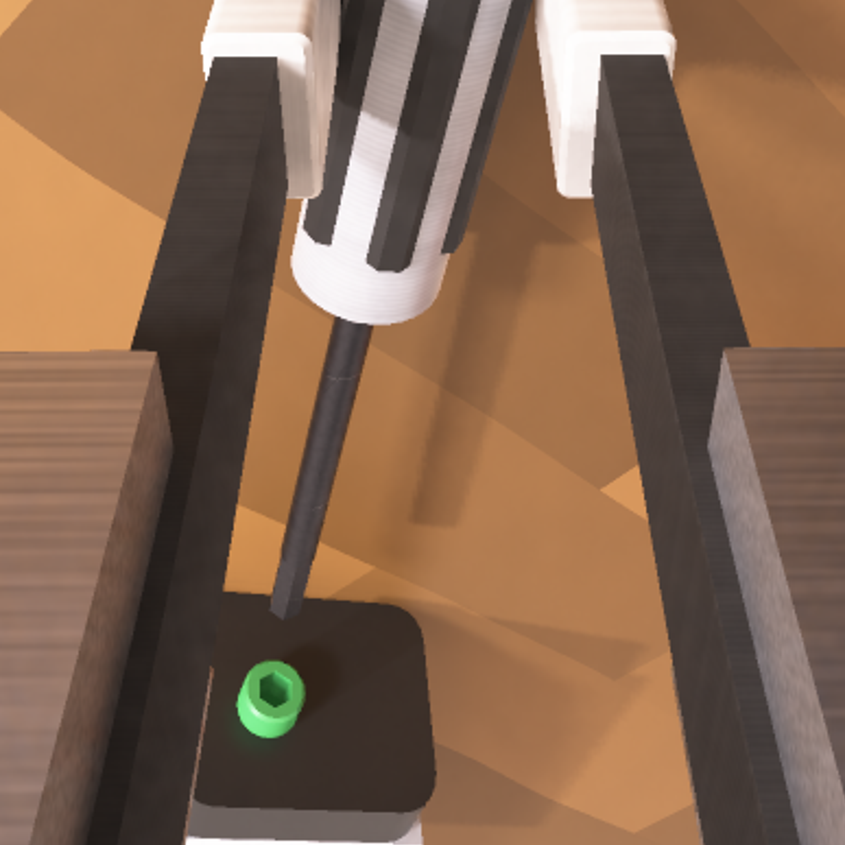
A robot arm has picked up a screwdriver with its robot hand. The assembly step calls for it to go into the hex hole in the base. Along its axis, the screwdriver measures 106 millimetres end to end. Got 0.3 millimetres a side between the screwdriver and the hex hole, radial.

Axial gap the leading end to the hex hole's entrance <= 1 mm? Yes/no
No
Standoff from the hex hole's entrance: 16.8 mm
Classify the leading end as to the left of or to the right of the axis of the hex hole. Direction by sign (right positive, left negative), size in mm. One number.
-2.9
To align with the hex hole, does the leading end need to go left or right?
Right
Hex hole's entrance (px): x=275, y=689
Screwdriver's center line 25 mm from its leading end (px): x=319, y=463
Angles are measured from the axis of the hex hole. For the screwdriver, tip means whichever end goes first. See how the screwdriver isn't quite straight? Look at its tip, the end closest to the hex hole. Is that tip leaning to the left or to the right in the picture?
Right
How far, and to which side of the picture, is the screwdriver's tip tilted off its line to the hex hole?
6° to the right
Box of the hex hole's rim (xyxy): [259, 671, 291, 707]
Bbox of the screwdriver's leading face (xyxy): [269, 590, 300, 620]
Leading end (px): x=285, y=605
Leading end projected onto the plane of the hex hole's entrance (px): x=253, y=682
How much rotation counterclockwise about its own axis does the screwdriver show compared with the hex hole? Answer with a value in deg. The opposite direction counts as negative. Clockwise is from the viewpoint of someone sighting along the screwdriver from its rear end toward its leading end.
-6
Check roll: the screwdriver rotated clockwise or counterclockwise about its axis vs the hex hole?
Clockwise
